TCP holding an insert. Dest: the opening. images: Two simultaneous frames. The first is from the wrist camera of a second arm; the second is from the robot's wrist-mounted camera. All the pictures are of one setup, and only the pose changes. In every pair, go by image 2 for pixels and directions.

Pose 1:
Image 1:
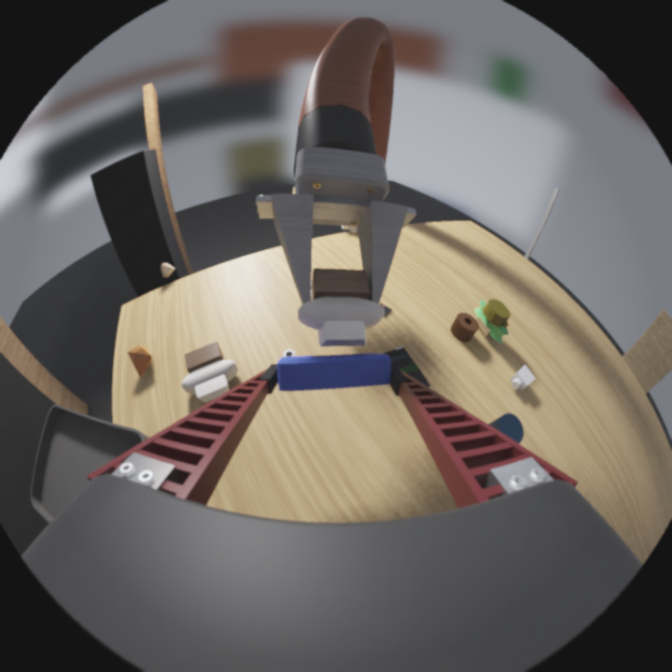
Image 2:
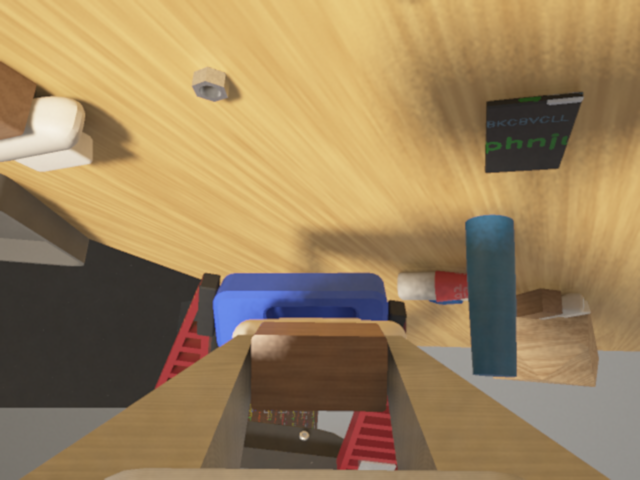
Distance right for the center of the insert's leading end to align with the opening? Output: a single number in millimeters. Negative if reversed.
-3
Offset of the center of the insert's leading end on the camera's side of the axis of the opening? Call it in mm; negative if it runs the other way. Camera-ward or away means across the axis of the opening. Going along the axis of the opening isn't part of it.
2
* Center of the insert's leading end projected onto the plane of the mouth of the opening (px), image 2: (320, 322)

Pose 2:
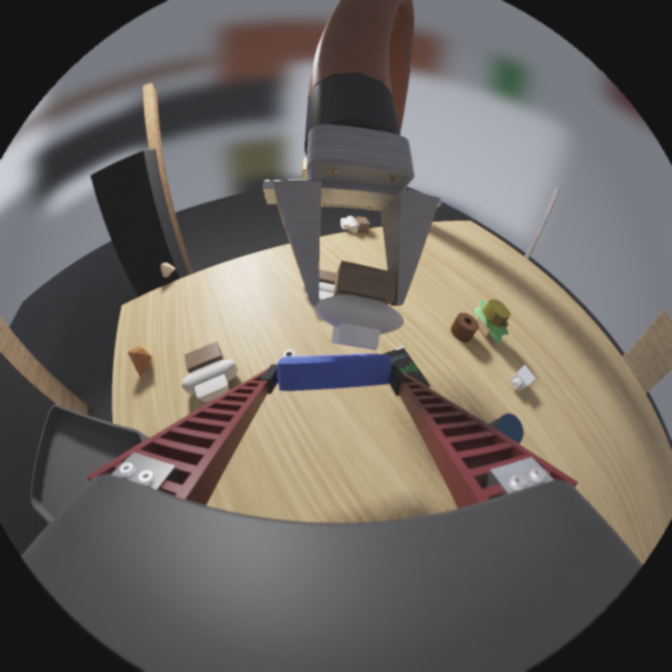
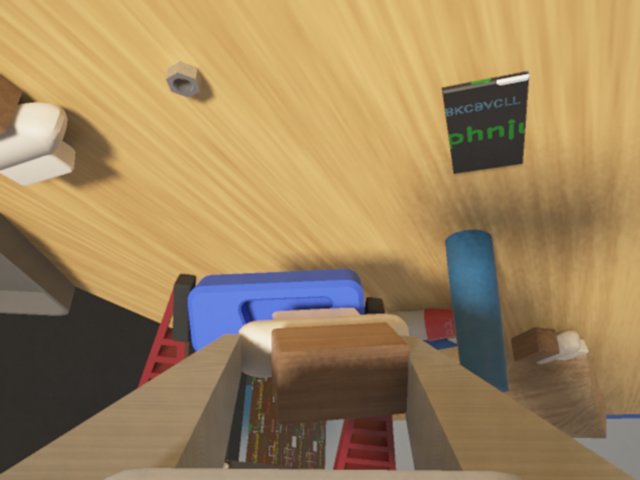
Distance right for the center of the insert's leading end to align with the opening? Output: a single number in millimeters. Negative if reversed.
-9
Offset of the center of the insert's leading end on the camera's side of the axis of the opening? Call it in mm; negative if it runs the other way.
2
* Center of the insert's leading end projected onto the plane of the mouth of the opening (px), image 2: (314, 319)

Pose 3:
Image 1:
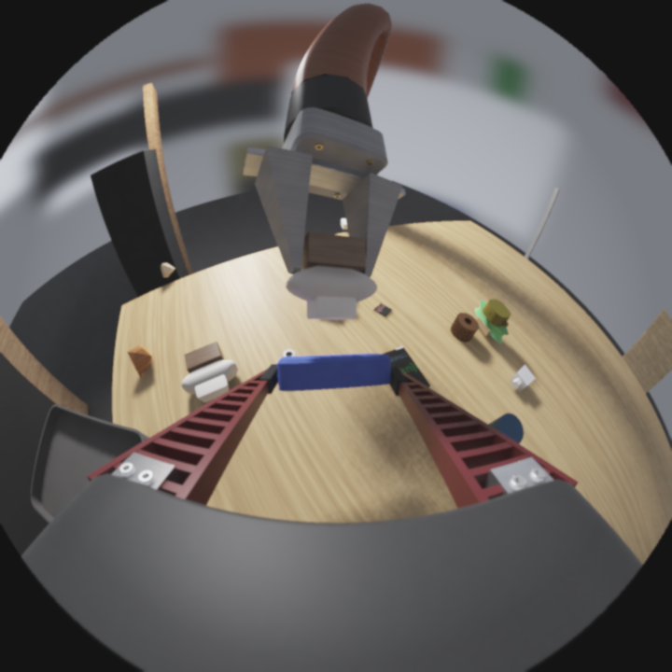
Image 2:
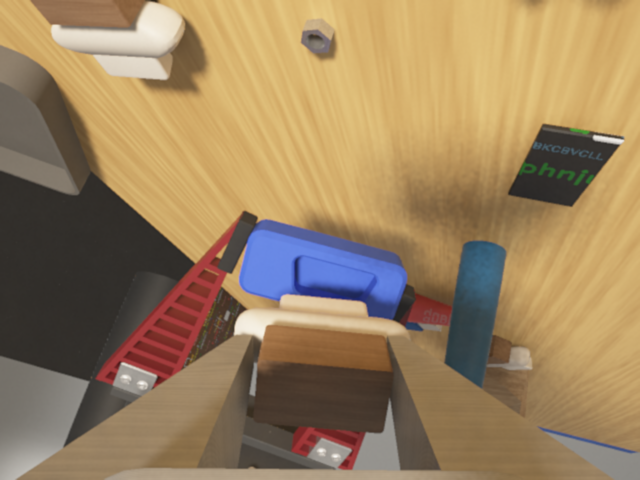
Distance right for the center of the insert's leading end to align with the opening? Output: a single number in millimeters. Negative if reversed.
4
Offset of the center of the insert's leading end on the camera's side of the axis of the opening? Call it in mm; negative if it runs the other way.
-1
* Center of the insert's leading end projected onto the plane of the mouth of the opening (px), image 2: (322, 287)

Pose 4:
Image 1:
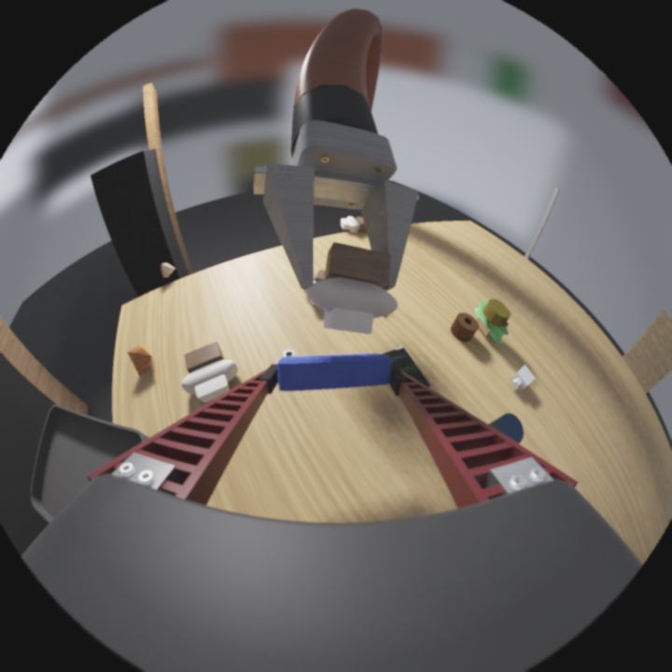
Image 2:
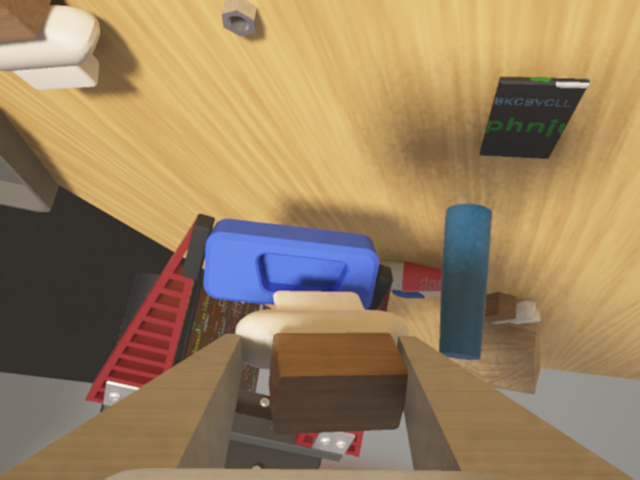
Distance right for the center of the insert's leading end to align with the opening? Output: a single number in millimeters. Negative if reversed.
-5
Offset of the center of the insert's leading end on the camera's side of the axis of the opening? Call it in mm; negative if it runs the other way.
-4
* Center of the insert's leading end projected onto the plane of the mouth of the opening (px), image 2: (314, 286)

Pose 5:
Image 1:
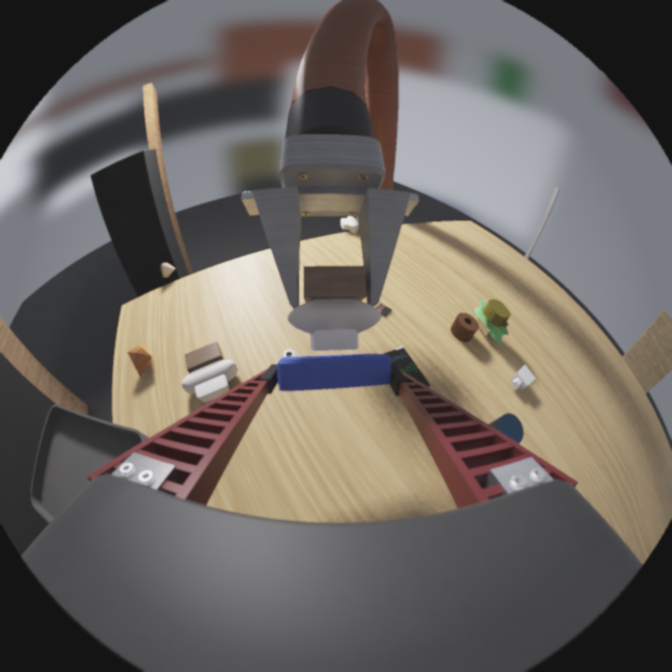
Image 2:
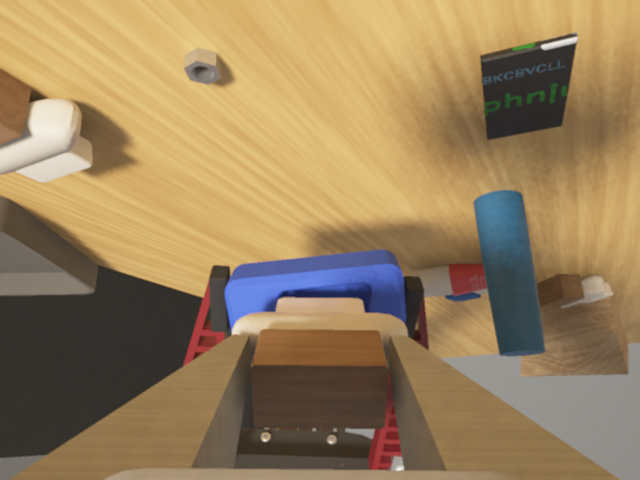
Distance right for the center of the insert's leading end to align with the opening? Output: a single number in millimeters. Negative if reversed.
2
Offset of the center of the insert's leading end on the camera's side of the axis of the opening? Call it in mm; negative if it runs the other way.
0
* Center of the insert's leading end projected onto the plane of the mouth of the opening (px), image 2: (320, 307)
